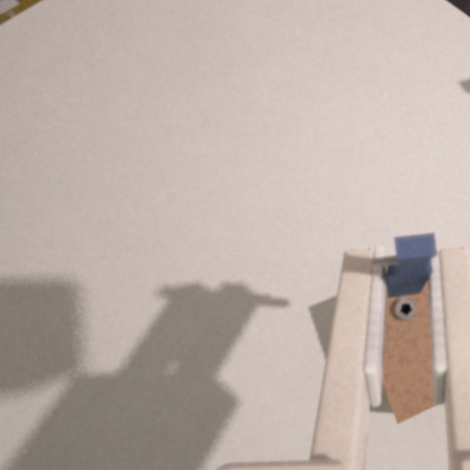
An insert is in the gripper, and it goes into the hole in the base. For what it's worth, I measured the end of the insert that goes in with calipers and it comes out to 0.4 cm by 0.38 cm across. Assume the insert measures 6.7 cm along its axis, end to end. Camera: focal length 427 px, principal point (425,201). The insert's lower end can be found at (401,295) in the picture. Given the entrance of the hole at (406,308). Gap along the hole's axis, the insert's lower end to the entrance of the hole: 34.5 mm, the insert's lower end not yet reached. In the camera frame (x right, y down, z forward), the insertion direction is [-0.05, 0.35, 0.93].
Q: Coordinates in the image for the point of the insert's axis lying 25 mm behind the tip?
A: (404,283)
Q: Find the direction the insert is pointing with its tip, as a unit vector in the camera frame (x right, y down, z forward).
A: [-0.09, 0.33, 0.94]
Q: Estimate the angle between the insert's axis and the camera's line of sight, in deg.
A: 7 degrees
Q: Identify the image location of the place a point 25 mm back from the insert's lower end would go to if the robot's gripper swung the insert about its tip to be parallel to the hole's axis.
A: (400,281)
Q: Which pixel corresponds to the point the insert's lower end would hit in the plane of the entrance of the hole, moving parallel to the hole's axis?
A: (401,308)
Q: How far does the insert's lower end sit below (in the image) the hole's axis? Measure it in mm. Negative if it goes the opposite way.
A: -0.1
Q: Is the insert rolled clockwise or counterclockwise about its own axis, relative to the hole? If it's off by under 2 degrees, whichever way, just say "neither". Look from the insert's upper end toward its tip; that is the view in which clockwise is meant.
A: clockwise
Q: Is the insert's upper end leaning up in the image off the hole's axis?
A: no
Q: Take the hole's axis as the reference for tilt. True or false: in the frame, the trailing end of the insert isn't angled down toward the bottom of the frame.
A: False
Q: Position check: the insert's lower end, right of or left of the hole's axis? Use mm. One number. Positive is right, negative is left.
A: -1.6
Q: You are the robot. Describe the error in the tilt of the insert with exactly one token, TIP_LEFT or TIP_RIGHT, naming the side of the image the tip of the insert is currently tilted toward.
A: TIP_LEFT
